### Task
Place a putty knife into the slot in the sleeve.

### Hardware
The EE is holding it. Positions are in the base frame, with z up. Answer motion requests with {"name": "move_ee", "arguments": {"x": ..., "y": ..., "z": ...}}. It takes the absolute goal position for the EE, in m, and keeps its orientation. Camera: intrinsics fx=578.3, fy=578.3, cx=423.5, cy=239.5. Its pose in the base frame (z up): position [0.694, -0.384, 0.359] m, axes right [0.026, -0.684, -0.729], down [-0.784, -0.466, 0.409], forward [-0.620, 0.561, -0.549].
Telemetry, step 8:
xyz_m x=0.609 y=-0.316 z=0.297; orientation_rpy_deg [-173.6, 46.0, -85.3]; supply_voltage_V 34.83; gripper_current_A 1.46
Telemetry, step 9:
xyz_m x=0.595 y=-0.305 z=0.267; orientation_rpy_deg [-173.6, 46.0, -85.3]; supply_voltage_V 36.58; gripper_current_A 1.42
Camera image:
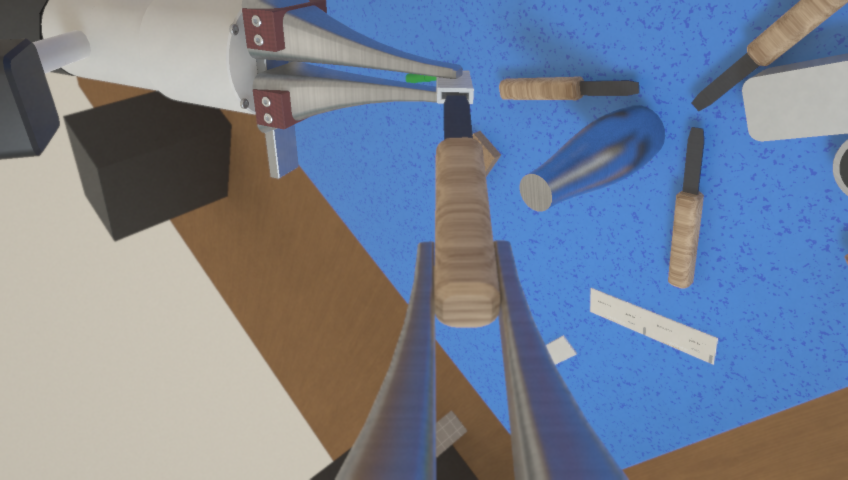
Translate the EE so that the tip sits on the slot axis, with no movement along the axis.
{"name": "move_ee", "arguments": {"x": 0.593, "y": -0.305, "z": 0.267}}
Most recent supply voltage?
36.58 V
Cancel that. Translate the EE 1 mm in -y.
{"name": "move_ee", "arguments": {"x": 0.595, "y": -0.306, "z": 0.267}}
